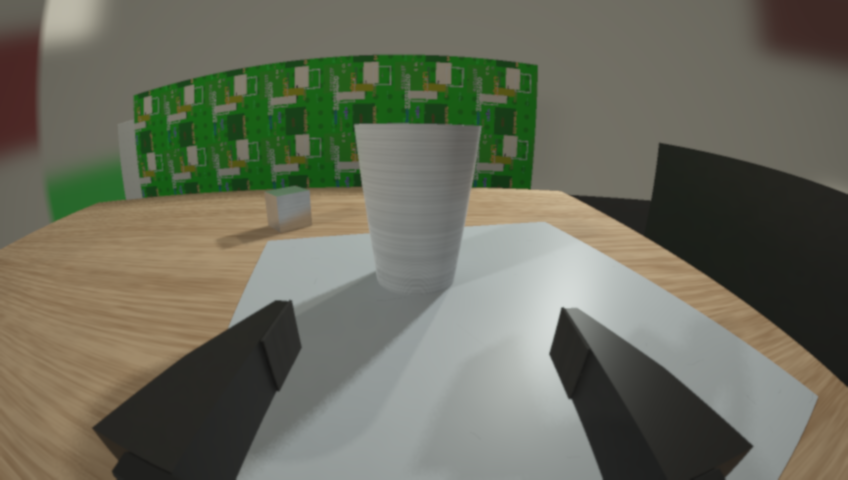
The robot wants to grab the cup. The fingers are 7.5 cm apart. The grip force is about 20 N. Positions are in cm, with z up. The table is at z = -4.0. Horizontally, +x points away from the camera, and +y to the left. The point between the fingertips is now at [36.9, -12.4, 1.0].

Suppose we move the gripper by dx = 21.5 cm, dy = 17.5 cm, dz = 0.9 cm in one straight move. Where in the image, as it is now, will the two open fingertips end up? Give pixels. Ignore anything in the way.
[218, 180] and [279, 177]

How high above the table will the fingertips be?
5.9 cm

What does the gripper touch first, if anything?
Nothing
